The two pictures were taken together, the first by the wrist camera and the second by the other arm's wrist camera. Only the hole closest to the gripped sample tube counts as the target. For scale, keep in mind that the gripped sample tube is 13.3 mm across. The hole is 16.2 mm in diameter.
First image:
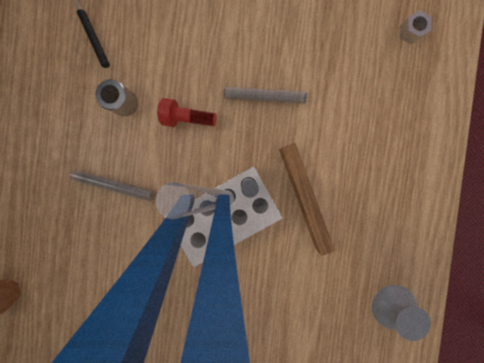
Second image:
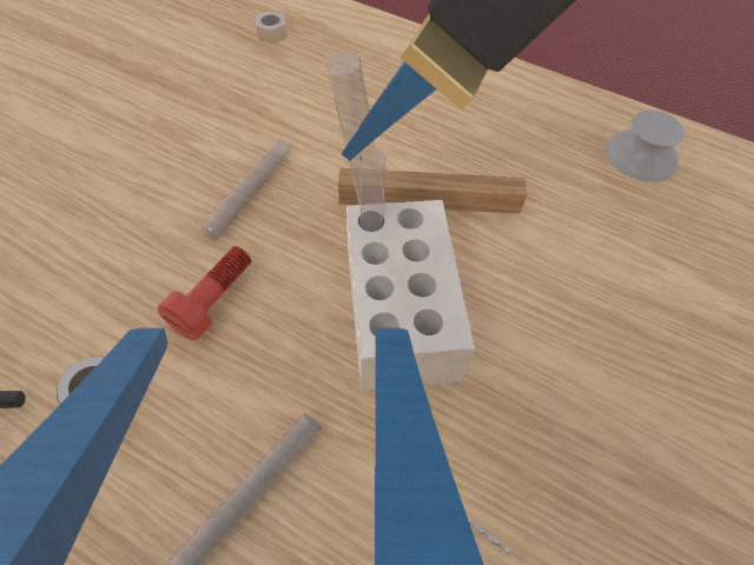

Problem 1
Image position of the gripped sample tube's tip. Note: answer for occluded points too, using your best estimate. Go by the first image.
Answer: (226, 198)

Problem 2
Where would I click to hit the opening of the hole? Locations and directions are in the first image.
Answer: (227, 196)

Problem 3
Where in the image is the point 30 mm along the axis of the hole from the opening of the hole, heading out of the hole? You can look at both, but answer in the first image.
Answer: (225, 200)

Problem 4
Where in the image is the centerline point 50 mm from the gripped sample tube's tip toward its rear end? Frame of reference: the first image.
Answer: (208, 199)

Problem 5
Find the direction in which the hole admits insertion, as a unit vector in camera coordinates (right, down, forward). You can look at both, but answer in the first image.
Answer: [0.00, -0.02, 1.00]

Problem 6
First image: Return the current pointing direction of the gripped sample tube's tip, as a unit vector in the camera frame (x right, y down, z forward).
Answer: [0.11, 0.09, 0.99]

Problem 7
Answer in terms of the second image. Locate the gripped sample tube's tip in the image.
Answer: (373, 210)

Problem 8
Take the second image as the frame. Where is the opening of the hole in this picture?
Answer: (375, 253)

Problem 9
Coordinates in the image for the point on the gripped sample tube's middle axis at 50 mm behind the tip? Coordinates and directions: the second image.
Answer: (360, 144)

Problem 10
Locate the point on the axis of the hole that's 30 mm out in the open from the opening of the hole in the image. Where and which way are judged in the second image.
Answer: (376, 220)

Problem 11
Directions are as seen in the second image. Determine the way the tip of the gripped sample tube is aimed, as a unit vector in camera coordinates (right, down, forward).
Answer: [0.12, 0.48, 0.87]

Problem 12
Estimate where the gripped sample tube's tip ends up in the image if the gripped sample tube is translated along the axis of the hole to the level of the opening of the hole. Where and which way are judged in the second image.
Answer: (372, 249)

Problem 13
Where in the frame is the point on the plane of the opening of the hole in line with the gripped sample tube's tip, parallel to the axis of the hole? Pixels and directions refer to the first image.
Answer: (229, 194)

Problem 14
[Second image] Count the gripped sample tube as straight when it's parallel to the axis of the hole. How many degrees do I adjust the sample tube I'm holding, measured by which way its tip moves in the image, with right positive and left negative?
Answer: -8°

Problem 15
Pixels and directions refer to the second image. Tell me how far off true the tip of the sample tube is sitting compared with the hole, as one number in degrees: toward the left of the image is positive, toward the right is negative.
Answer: -8°

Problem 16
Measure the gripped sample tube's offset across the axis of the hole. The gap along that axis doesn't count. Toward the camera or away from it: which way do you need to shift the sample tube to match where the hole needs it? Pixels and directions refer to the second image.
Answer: Toward

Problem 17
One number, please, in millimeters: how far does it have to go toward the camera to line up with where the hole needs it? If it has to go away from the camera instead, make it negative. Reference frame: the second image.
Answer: +2.3 mm

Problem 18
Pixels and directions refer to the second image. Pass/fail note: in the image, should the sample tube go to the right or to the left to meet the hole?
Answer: To the right

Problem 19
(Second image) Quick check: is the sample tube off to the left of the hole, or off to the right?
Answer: It's off to the left.

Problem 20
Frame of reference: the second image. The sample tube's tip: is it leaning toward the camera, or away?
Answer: away
